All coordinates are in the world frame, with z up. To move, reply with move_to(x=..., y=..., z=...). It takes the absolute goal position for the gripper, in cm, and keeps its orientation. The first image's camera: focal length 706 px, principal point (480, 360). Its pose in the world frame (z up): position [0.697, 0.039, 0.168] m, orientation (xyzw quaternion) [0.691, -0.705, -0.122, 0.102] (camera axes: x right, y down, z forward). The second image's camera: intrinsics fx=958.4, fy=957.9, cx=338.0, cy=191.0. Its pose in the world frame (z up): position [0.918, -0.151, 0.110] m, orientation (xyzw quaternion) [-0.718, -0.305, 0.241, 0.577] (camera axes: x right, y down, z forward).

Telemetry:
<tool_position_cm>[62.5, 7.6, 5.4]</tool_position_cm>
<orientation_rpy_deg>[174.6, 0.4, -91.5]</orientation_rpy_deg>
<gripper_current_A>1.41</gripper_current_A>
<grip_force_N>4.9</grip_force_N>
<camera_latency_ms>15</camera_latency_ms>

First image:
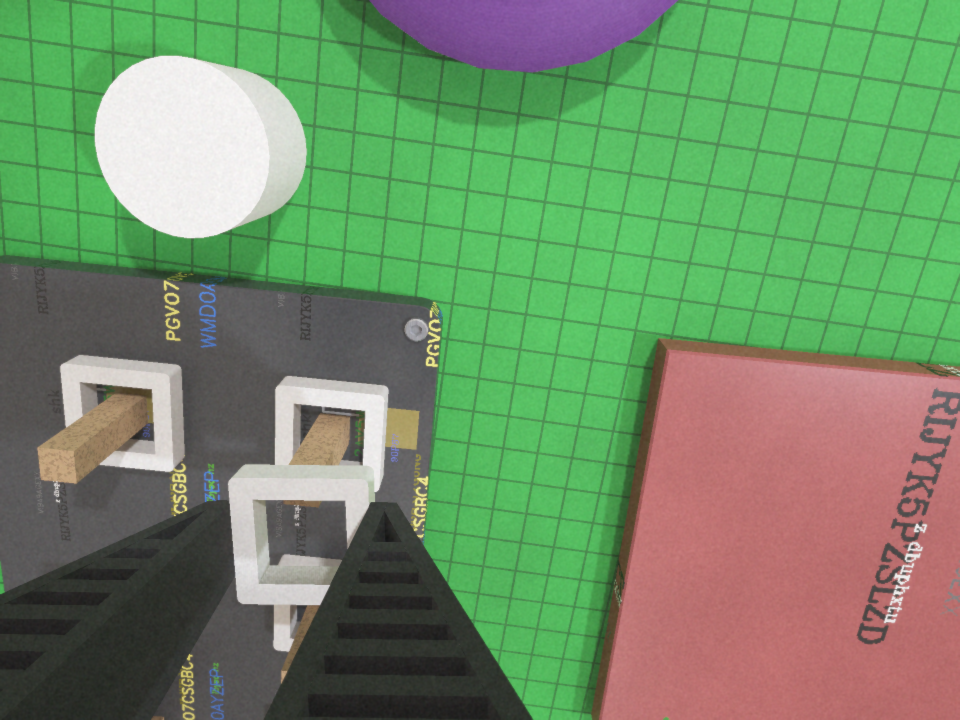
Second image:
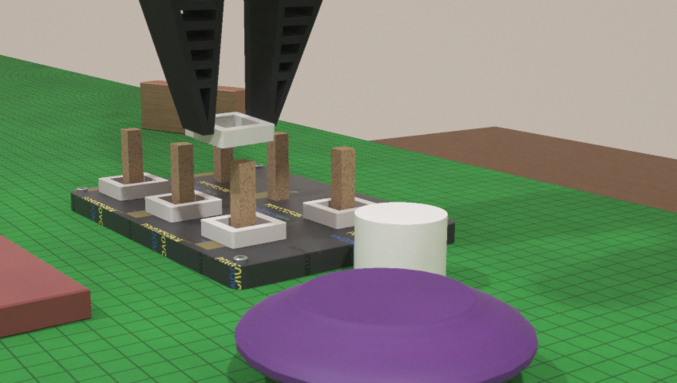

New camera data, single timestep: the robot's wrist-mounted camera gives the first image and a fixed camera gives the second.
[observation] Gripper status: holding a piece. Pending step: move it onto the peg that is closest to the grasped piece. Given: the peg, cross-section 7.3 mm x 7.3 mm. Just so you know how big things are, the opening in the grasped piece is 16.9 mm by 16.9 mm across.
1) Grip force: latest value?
4.9 N

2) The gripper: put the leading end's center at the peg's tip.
move_to(x=62.8, y=8.0, z=4.5)

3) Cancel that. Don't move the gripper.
move_to(x=62.5, y=7.6, z=5.4)
